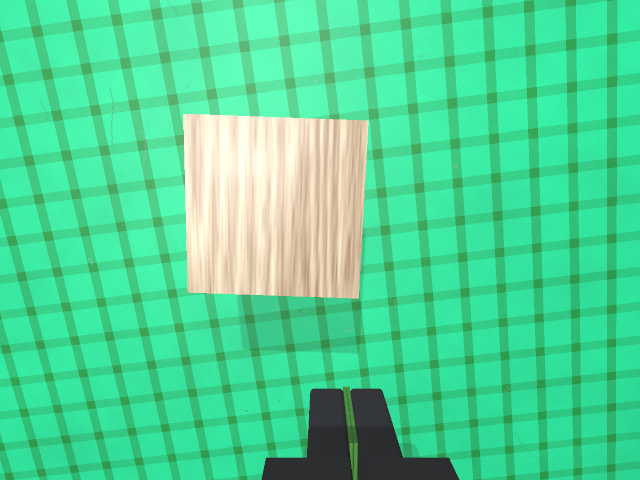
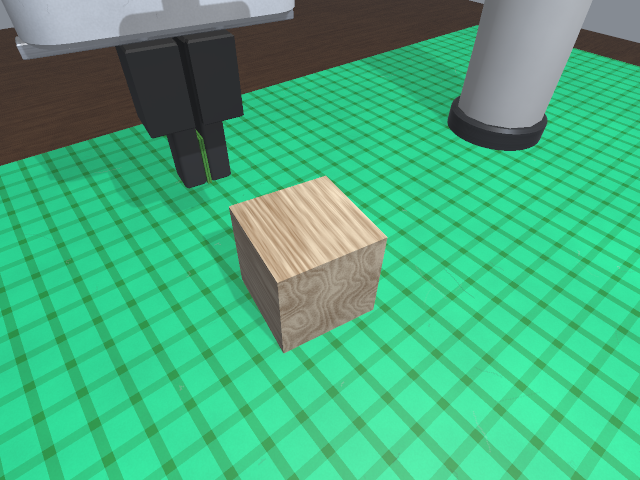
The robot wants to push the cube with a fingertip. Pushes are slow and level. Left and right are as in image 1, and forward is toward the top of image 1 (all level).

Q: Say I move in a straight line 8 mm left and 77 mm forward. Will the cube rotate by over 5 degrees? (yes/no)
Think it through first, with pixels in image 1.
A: The push goes from [346, 409] to [326, 217].
In image 1, it goes mostly up.
The center of mass is at [284, 205]. Projected to the push's height, it's at [278, 208].
The push's line passes right of the center of mass.
Pushing up, right of the center of mass, turns it counterclockwise.
Answer: yes

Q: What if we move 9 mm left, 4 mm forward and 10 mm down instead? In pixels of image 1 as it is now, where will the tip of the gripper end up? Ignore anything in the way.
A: [322, 386]

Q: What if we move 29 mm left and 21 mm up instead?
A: [265, 450]
